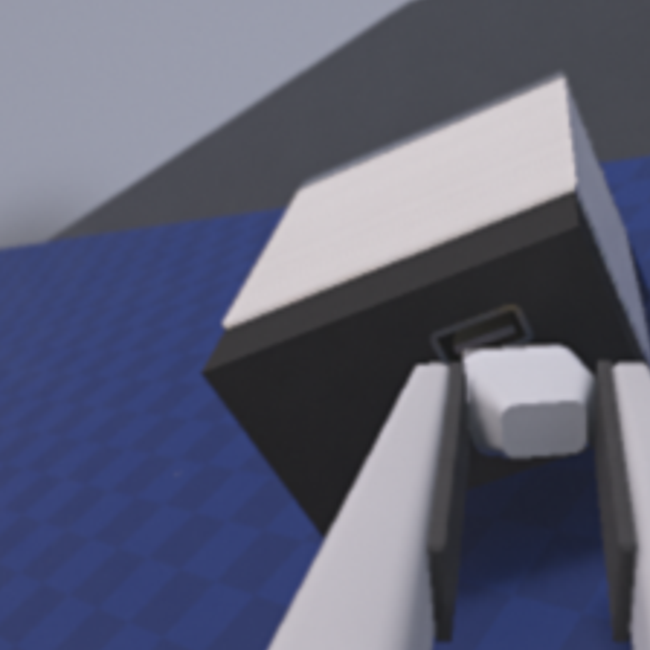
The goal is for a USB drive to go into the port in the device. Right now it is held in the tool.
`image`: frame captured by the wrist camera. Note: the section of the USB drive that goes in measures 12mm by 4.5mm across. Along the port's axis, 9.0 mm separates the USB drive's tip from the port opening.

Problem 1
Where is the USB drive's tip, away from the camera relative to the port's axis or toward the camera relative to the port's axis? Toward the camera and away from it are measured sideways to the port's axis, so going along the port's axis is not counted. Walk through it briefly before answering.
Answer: Tip at (506, 362), port at (481, 337)
Gap along the axis ≈ 9.0 mm
Pushed straight in, it lands at (508, 330)
Its miss has a component of 9.1 px toward the camera
Scale that way ≈ 5.87 px/mm
Offset = 9.1 / 5.87 = 1.6 mm
Answer: toward
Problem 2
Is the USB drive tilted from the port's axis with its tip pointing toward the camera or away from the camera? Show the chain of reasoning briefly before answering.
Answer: Tip at (506, 362)
30 mm back along its center line: (543, 427)
If it were straight, that would be at (501, 507)
The difference has a component of 71.1 px toward the camera
At about 7.23 px/mm, that's 71.1 / 7.23 = 9.8 mm
Its tail end leans asin(9.8 / 30) = 19° that way, so its tip points away from the camera
Answer: away
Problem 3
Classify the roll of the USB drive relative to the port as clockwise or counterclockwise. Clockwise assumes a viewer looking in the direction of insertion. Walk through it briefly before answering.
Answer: Across its tip, its midline runs from (463, 365) to (549, 359)
Matched to the port, that would run from (467, 381) to (545, 343)
So it's rolled about 23° clockwise
Answer: clockwise
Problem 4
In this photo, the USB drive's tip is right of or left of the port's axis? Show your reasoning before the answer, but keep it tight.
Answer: Tip at (506, 362), port at (481, 337)
Gap along the axis ≈ 9.0 mm
Pushed straight in, it lands at (508, 330)
Its miss has a component of 26.2 px right
Scale that way ≈ 6.8 px/mm
Offset = 26.2 / 6.8 = 3.9 mm
Answer: right
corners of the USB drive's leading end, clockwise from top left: (462, 349), (549, 344), (549, 375), (464, 381)
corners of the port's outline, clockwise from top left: (435, 338), (513, 308), (527, 336), (450, 365)
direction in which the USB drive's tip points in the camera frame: [-0.16, -0.24, 0.96]
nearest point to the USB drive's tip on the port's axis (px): (478, 370)
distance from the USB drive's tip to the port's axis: 4.1 mm
